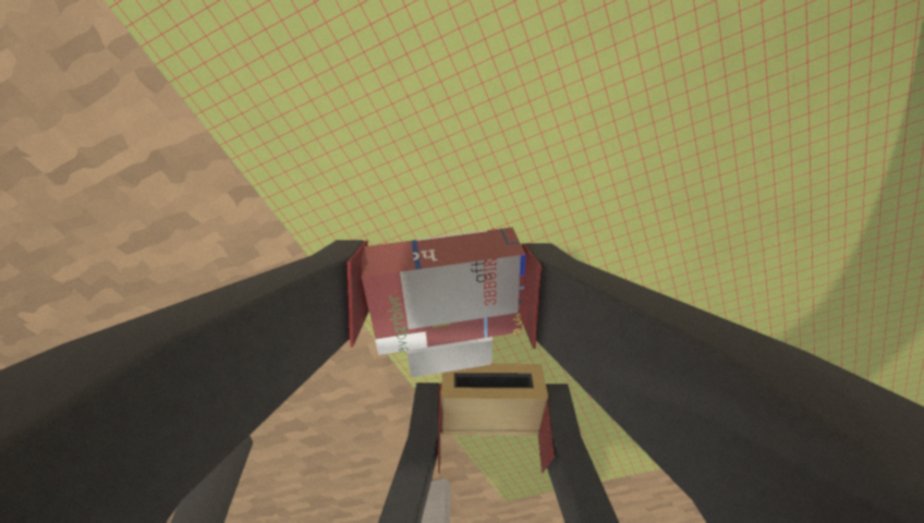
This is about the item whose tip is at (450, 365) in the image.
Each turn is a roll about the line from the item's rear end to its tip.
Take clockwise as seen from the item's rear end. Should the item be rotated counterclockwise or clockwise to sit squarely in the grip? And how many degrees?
Clockwise, 9°
